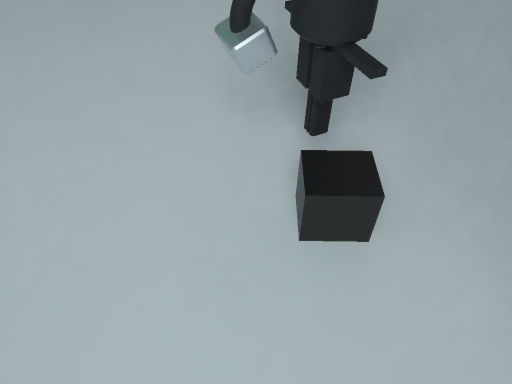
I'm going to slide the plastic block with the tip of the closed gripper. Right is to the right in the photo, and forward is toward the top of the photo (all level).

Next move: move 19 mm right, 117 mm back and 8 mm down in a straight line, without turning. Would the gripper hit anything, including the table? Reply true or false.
true
